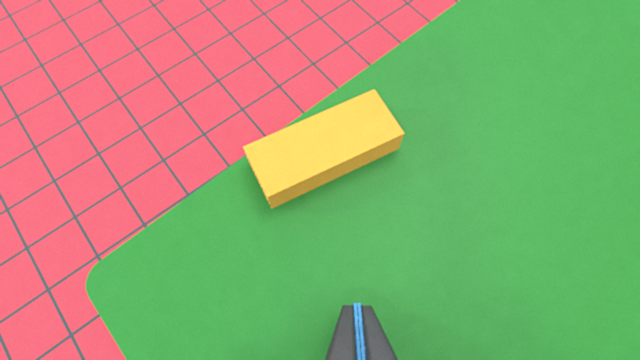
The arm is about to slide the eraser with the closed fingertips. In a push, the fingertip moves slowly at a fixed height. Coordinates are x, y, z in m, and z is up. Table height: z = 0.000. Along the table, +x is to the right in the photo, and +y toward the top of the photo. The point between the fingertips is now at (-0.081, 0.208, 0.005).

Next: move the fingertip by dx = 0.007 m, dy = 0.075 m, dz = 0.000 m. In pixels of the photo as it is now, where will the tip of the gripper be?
(367, 120)

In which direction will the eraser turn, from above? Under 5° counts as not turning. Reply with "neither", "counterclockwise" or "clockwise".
counterclockwise
